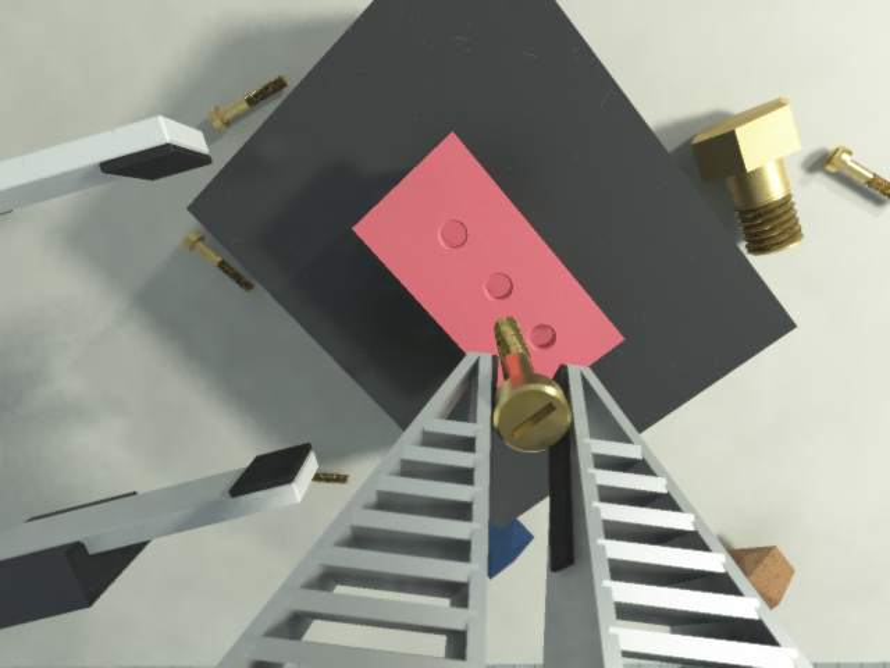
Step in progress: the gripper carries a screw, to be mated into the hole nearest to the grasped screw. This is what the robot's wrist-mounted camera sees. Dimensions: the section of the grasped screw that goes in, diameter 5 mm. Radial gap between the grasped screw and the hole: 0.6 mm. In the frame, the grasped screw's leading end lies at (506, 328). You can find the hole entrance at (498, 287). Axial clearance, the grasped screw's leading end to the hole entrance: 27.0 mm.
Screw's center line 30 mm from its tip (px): (527, 401)
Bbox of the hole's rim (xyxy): [485, 274, 511, 300]
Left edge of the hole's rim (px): (485, 287)
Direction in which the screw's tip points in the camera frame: [0.03, -0.33, 0.94]
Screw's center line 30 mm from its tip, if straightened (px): (517, 391)
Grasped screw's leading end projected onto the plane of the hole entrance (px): (501, 296)
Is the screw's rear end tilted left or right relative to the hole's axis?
Right
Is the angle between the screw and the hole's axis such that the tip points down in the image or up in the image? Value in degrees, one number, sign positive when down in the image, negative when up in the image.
-2
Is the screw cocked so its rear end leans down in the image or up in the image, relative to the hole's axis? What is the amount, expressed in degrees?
Down, 2°
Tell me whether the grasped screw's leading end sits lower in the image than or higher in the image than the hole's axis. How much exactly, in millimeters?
Lower, 2.3 mm
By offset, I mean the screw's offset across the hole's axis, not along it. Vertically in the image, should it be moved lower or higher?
Higher
